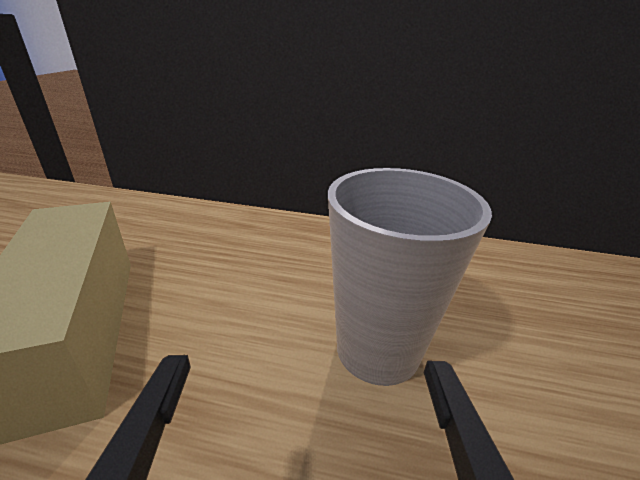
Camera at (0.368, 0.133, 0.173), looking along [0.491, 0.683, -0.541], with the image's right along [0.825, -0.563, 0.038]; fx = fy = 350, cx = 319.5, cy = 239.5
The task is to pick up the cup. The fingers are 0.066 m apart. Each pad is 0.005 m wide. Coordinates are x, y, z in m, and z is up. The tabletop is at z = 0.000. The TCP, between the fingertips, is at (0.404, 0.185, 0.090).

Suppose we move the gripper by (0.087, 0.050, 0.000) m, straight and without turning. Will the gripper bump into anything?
Yes

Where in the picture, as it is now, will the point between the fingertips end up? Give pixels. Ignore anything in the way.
(400, 214)

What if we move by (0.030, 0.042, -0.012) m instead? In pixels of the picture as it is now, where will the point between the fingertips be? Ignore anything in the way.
(314, 279)

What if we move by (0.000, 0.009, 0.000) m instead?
(291, 341)

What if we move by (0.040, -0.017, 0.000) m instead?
(450, 343)

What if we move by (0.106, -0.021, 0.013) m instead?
(581, 249)

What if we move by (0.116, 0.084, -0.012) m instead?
(391, 196)

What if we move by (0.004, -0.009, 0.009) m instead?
(341, 357)

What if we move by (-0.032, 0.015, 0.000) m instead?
(174, 378)

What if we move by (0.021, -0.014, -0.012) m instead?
(389, 389)
